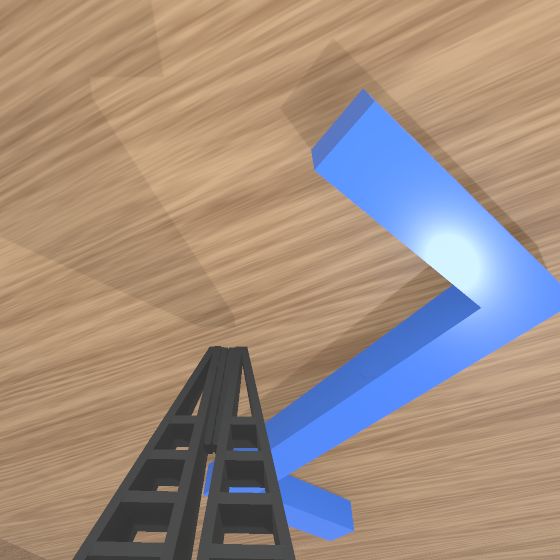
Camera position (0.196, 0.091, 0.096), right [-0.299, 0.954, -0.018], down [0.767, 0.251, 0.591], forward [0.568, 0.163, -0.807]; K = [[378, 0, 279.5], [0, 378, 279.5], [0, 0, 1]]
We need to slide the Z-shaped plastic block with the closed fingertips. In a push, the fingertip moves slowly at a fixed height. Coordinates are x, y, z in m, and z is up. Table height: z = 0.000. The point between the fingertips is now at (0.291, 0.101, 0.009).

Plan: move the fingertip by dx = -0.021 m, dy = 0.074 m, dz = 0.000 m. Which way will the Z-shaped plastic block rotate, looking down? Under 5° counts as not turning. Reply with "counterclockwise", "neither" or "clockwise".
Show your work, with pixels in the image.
The push goes from (229, 352) to (460, 359).
In the image, it goes mostly right.
The center of mass is at (340, 406).
The push's line passes above the center of mass.
Pushing right, above the center of mass, turns it clockwise.
Answer: clockwise

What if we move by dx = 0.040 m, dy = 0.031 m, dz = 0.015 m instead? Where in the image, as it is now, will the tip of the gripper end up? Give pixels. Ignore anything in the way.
(280, 470)

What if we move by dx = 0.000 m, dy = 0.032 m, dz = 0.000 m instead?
(318, 372)

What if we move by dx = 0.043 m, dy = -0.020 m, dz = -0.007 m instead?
(160, 398)

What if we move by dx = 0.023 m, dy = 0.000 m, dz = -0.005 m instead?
(217, 382)
